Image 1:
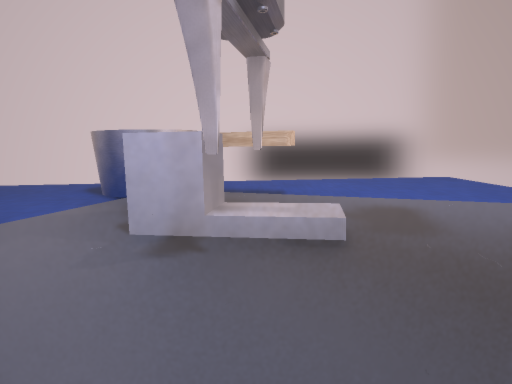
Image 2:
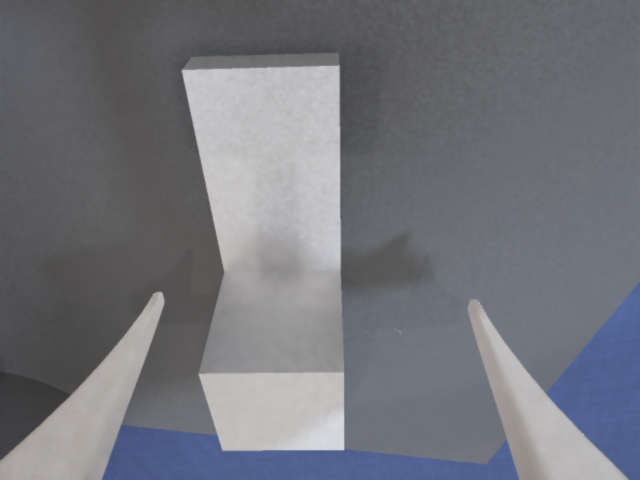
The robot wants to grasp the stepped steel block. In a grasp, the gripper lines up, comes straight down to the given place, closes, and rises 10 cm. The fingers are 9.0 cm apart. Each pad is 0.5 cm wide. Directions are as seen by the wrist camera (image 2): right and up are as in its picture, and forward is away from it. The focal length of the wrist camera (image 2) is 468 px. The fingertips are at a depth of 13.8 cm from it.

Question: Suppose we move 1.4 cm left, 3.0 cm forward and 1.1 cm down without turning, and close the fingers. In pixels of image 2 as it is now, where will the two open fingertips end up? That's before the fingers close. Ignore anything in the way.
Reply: [153, 318] and [404, 323]

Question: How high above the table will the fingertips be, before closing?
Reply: 3.0 cm

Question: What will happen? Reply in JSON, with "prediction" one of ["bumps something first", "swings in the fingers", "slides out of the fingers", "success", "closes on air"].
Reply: {"prediction": "success"}

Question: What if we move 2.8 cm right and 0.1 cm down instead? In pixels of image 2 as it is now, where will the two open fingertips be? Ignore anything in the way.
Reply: [257, 299] and [563, 306]

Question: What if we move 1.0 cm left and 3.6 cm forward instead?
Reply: [168, 285] and [410, 290]

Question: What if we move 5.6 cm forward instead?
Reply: [208, 280] and [426, 285]

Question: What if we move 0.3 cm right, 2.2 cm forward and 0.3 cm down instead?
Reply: [194, 298] and [458, 304]

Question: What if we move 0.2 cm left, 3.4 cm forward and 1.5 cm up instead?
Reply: [188, 244] and [433, 250]

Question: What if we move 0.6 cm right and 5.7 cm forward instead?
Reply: [224, 280] and [440, 285]

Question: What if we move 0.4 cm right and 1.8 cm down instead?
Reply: [176, 359] and [481, 365]
